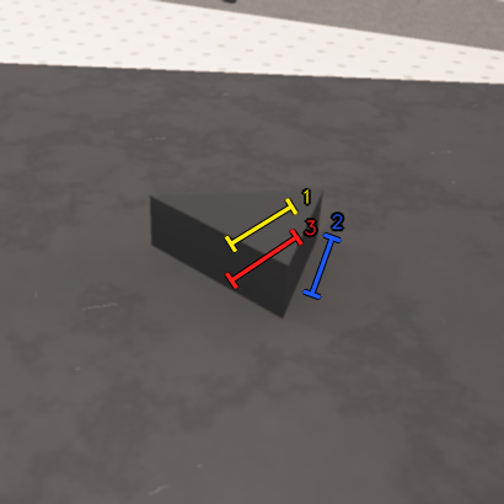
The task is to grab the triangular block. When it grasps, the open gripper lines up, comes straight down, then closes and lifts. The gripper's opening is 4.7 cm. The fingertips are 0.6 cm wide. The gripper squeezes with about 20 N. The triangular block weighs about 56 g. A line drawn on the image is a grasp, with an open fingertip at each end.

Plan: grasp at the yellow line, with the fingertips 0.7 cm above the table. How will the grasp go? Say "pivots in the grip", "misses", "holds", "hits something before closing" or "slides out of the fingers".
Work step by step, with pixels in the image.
Open fingertips: (230, 243) and (291, 206)
Way in: a finger hits the triangular block at (228, 206).
Answer: hits something before closing
